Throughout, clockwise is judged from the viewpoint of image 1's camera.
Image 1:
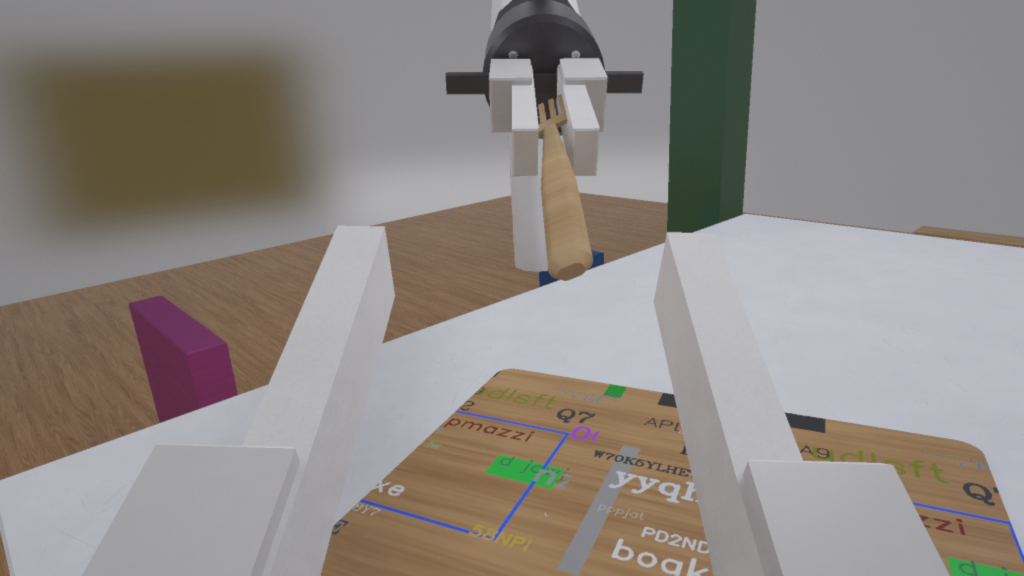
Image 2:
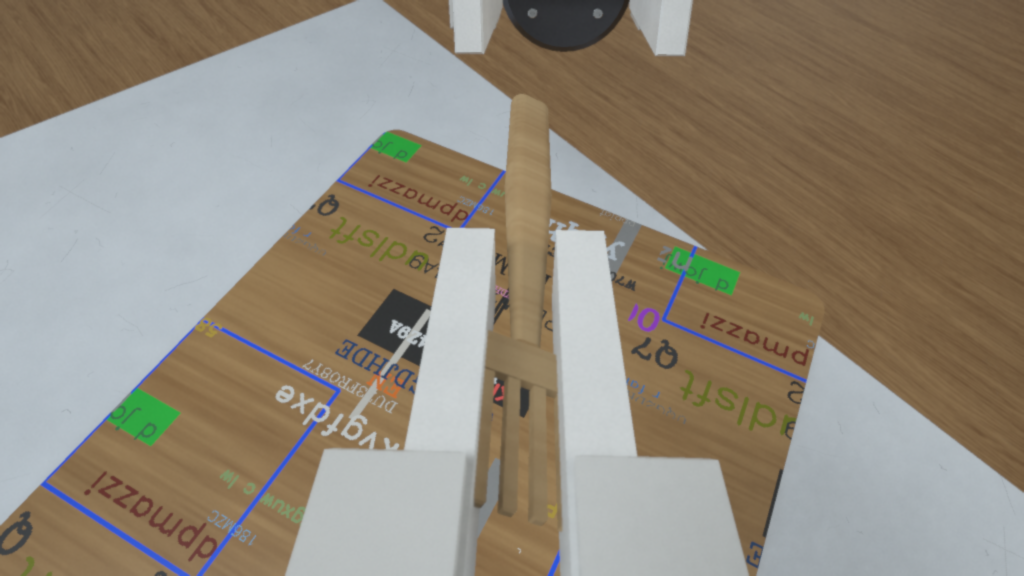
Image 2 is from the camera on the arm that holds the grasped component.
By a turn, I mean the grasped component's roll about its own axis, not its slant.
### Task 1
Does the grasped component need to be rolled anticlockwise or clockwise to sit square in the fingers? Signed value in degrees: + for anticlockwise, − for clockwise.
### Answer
-25
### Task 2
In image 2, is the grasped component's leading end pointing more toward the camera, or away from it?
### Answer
Away
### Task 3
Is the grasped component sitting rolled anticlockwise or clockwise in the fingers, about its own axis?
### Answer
Anticlockwise
